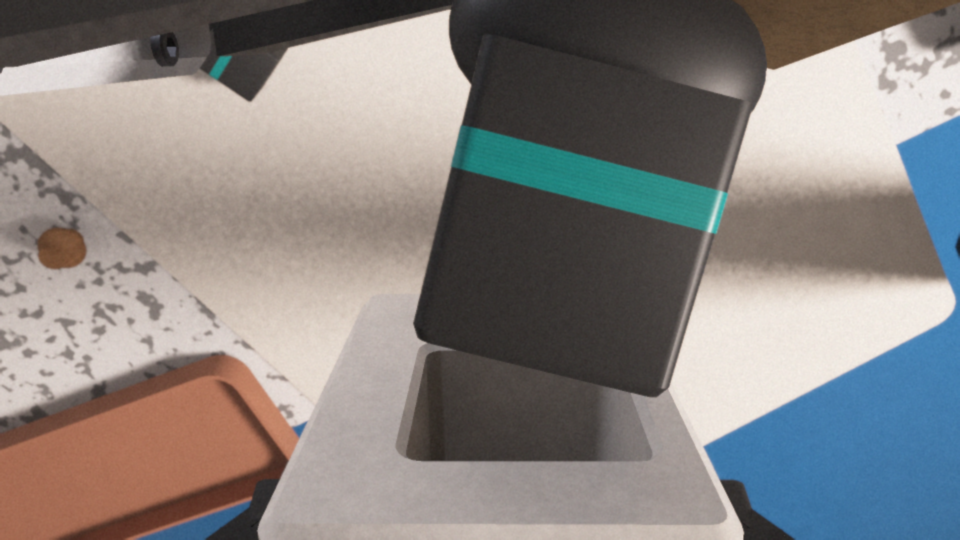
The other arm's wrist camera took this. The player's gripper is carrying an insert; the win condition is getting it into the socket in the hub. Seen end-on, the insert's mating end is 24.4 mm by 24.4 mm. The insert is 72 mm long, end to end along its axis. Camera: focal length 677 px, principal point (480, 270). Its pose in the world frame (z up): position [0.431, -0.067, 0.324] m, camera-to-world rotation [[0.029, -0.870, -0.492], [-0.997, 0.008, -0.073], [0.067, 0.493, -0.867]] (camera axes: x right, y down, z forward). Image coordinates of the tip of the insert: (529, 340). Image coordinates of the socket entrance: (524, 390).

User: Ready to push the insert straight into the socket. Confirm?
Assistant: Not yet. Swing the insert's tail end 14 degrees to the left and 13 degrees nearer to the camera, pivoting on its leading end. Move the insert 0.5 mm to the left and 3.3 mm further from the camera. Then slide it straight in.
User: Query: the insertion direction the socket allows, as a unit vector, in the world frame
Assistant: [-0.98, -0.03, 0.17]
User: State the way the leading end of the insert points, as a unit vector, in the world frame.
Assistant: [-0.91, 0.24, 0.35]
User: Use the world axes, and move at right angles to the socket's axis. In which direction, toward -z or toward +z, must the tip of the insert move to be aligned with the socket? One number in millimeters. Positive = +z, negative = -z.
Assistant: -3.3
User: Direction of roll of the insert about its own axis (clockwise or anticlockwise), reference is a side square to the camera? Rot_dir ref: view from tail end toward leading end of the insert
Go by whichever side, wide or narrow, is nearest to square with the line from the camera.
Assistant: anticlockwise
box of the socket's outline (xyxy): [402, 343, 657, 455]
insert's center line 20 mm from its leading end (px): (578, 157)
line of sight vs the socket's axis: 60 degrees
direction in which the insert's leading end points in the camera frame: [-0.24, 0.96, 0.13]
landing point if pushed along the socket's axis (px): (528, 406)
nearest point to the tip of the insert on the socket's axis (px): (525, 327)
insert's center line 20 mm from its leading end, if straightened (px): (531, 154)
